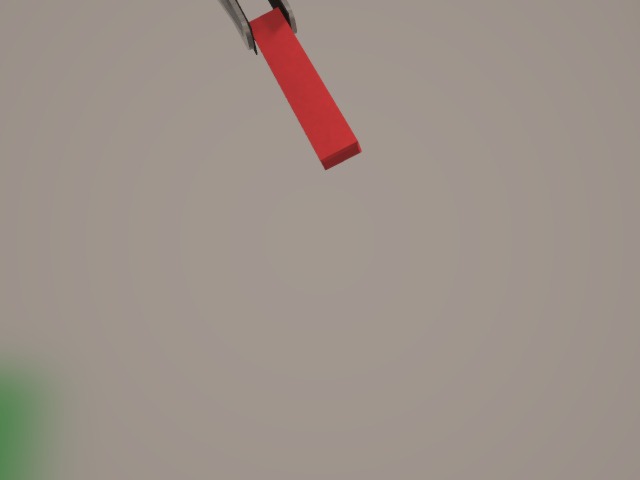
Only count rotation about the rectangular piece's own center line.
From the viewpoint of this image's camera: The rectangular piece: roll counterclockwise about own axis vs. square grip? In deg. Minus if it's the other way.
10
